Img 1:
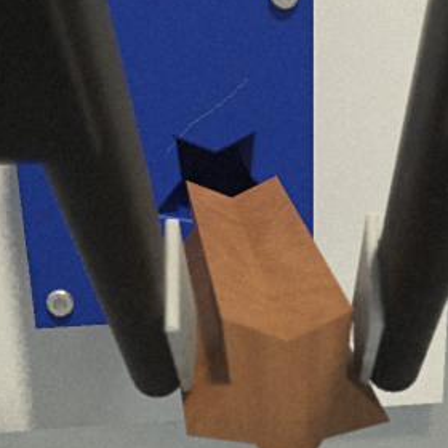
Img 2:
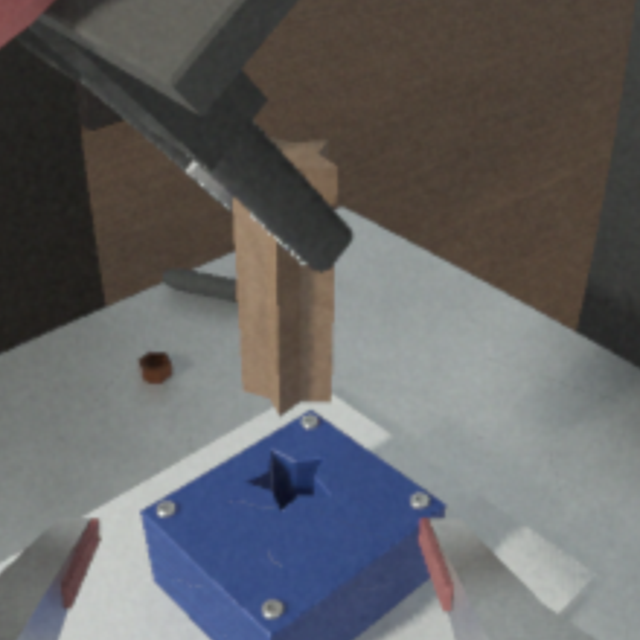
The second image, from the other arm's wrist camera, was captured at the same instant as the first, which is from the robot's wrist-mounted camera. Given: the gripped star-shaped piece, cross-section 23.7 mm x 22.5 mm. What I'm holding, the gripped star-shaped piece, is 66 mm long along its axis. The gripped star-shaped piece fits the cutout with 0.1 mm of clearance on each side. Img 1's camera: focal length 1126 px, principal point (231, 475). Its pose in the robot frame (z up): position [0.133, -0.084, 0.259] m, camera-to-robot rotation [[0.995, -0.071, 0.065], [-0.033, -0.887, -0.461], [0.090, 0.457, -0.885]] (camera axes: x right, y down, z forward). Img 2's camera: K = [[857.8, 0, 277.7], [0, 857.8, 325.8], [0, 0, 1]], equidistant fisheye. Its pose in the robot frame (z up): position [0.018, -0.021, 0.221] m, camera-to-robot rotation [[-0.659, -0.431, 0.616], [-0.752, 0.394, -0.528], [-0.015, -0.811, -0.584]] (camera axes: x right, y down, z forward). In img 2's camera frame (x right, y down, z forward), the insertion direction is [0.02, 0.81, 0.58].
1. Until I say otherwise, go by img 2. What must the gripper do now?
It's lined up and straight, so guide it straight in.
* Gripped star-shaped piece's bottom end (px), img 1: (233, 239)
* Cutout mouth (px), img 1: (217, 190)
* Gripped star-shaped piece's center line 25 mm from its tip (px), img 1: (249, 285)
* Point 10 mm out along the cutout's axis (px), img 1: (221, 203)
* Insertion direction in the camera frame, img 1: [-0.09, -0.46, 0.89]
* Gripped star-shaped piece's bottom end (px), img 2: (289, 387)
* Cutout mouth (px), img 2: (290, 478)
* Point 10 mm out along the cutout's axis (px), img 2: (290, 453)
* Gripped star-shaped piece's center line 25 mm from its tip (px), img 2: (288, 309)
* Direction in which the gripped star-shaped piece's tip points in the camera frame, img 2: [0.02, 0.81, 0.58]
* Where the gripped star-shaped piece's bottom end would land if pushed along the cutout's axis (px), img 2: (290, 478)
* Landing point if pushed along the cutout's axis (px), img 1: (217, 191)
